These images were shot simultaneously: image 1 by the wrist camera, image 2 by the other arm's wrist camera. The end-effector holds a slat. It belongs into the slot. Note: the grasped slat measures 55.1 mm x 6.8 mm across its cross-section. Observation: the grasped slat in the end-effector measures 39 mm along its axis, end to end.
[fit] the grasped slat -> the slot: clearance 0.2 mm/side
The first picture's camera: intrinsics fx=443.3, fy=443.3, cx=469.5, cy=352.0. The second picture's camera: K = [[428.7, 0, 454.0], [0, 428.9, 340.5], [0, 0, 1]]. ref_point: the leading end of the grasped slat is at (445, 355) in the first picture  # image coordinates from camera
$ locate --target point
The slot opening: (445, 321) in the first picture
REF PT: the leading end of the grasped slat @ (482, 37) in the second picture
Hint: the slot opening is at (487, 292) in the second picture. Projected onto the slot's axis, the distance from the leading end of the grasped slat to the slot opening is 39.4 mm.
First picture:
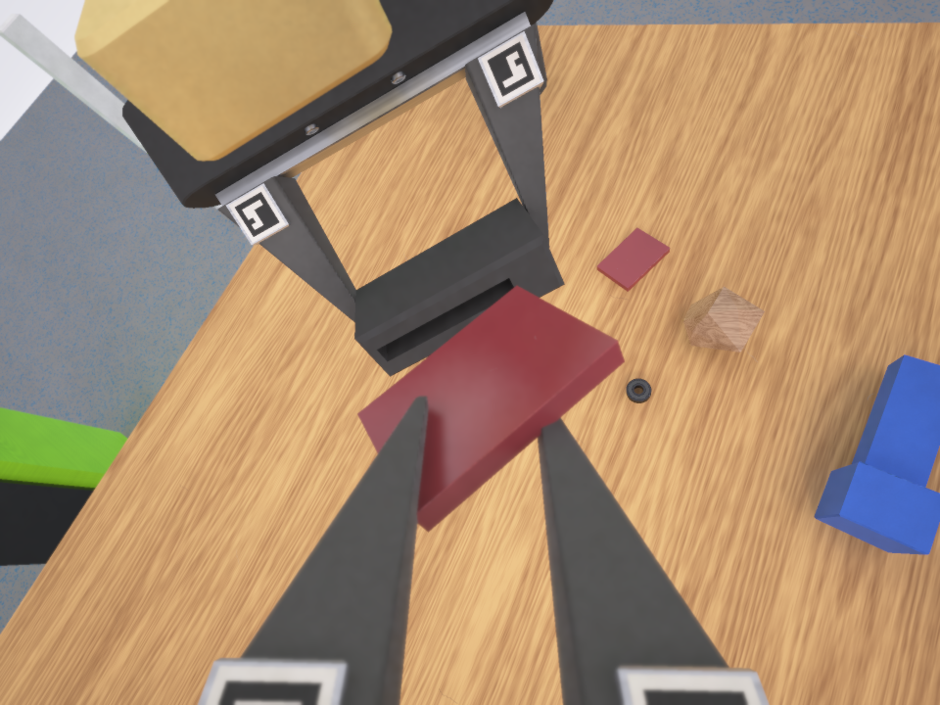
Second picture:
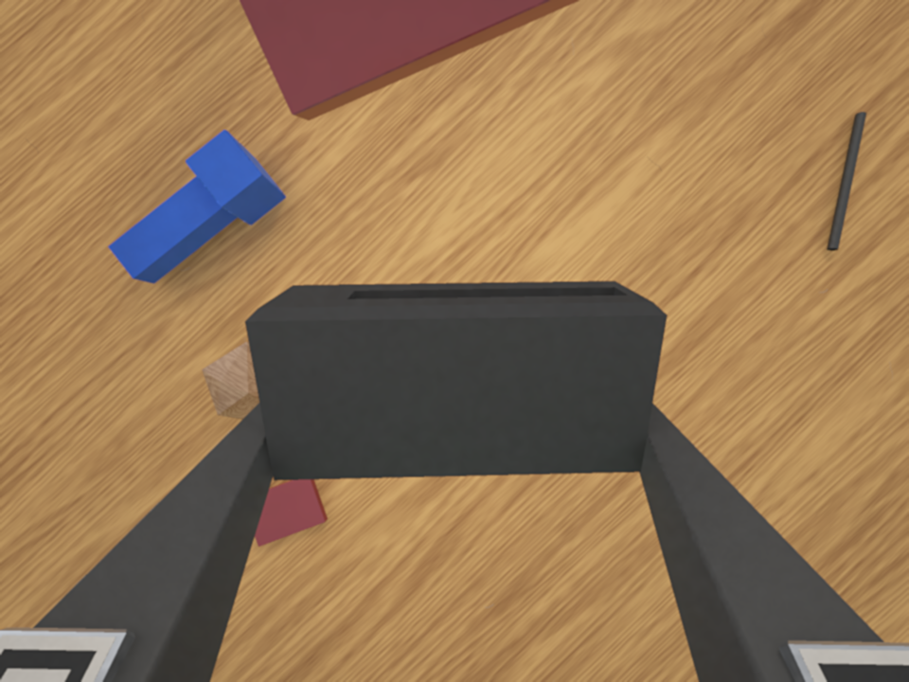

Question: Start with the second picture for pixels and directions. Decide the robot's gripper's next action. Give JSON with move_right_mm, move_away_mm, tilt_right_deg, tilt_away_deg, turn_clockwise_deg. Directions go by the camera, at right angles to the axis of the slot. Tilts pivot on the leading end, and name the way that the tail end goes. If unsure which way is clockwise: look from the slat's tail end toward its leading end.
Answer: {"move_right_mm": 1.4, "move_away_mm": 17.6, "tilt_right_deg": 20, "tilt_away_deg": 3, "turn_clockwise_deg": -1}
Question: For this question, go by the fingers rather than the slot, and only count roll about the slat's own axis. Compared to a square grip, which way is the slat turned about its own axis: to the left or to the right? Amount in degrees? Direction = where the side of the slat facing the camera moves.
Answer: right, 29 deg
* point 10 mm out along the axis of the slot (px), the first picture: (449, 337)
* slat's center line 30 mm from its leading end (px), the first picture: (502, 413)
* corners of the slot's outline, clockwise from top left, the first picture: (376, 349), (509, 277), (516, 292), (387, 361)
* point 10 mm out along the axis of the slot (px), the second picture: (487, 243)
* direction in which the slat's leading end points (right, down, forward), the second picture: [0.35, 0.87, 0.34]
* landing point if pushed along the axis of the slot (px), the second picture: (478, 317)
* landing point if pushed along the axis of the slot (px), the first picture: (428, 282)
